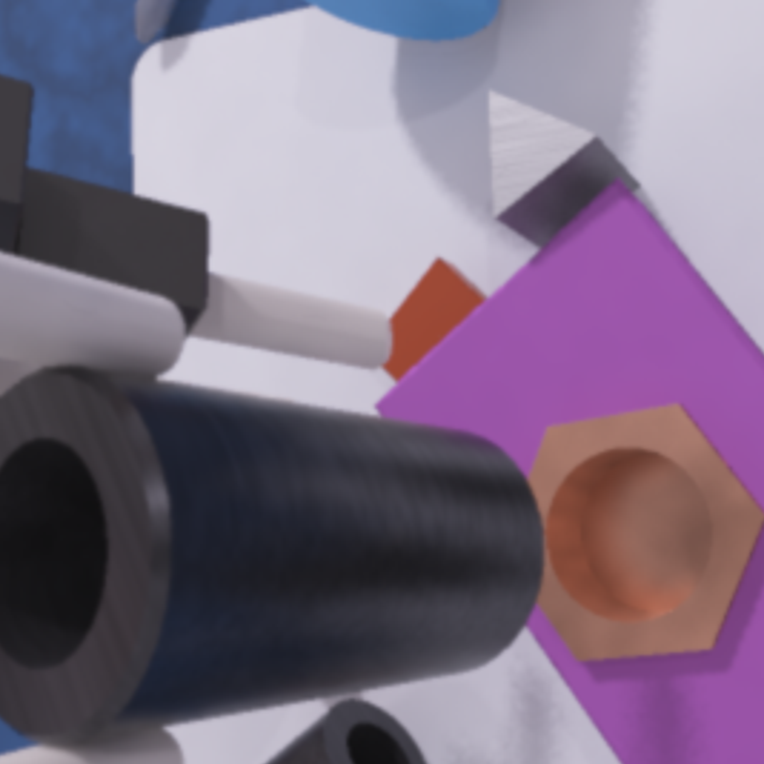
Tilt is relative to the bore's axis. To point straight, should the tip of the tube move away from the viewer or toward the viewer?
away
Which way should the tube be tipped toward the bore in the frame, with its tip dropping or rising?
rising
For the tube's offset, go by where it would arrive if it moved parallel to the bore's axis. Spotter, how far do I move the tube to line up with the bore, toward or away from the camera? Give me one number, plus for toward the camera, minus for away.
+5.3 mm
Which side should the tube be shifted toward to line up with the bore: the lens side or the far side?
the lens side
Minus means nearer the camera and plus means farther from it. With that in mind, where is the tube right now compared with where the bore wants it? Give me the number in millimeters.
+5.3 mm
